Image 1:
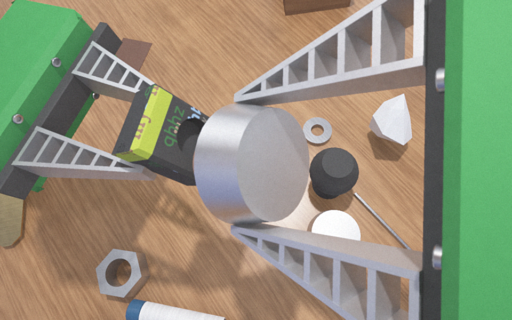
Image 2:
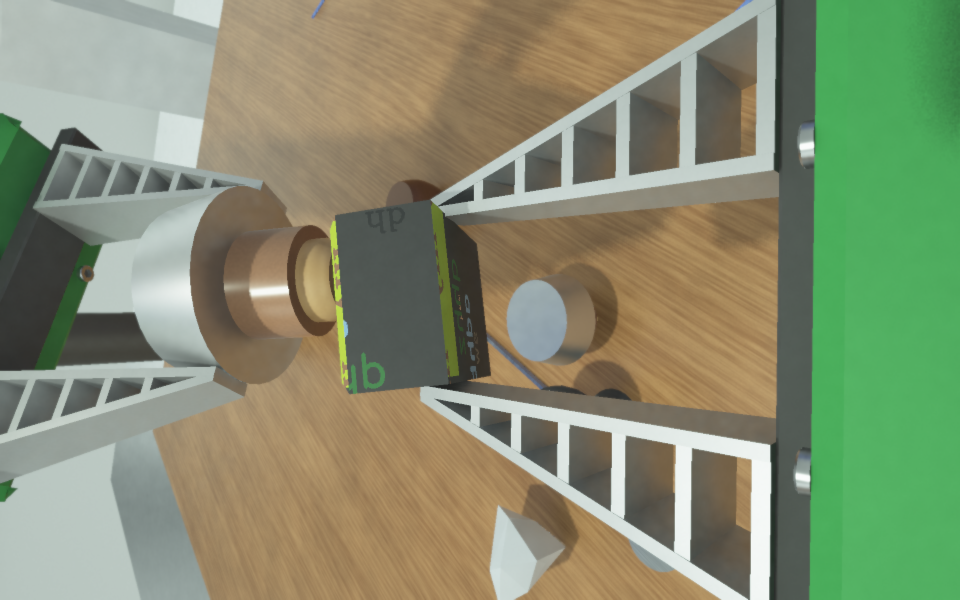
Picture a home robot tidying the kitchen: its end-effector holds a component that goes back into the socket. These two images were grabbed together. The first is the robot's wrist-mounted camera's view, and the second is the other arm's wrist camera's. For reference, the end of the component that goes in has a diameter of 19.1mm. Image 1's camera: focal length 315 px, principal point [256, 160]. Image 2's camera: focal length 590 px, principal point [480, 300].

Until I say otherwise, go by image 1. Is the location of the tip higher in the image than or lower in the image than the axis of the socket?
Lower

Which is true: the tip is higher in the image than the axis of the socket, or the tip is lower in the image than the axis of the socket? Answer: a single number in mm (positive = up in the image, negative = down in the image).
-11.3

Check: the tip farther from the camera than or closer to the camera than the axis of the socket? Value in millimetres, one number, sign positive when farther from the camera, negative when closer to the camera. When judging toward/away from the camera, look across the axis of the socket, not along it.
-2.3

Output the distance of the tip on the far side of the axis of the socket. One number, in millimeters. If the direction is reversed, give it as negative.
-2.3
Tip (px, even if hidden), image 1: [207, 162]
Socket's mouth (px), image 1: [195, 138]
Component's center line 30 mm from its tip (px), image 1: [259, 164]
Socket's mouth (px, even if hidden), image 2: [382, 320]
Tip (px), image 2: [345, 278]
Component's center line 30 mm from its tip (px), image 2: [228, 287]
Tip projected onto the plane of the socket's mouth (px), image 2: [384, 273]
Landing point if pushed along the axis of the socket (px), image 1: [195, 164]
